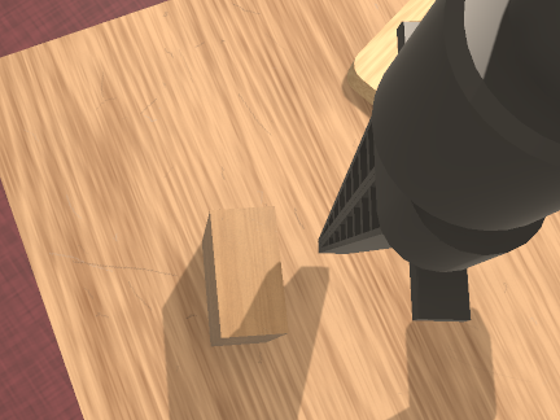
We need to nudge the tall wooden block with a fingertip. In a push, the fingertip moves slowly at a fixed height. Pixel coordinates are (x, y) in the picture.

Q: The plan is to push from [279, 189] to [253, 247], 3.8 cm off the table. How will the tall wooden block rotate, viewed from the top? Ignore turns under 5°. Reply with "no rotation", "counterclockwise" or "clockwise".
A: no rotation
